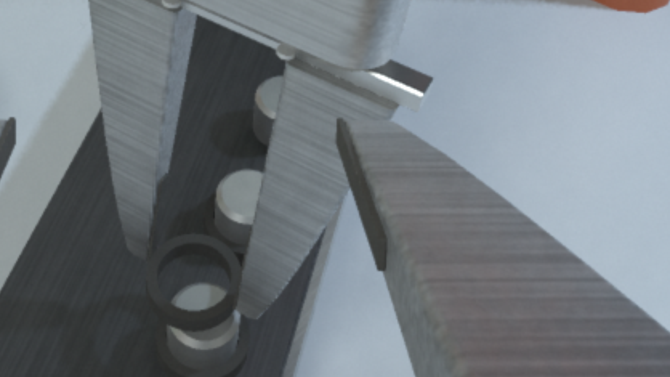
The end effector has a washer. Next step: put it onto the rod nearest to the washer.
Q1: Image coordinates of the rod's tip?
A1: (204, 312)
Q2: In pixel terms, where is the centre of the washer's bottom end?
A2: (193, 287)
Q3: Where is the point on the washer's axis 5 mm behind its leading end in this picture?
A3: (194, 278)
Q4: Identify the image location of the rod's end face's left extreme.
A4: (174, 310)
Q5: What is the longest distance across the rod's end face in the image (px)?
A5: 60
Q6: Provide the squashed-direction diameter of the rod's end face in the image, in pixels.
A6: 56
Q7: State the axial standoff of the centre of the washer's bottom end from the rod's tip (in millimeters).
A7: 0.2
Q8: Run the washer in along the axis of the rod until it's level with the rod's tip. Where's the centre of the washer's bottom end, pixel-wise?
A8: (193, 287)
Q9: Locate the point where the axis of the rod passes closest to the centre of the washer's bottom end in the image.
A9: (204, 311)
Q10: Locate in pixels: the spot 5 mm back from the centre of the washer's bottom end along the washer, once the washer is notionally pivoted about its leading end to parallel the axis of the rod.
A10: (194, 278)
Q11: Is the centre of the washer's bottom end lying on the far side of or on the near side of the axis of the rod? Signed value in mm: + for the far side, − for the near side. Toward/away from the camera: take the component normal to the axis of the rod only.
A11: +8.2
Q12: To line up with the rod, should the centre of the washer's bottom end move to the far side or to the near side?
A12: Near side
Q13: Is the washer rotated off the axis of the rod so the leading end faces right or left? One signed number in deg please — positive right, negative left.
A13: 0
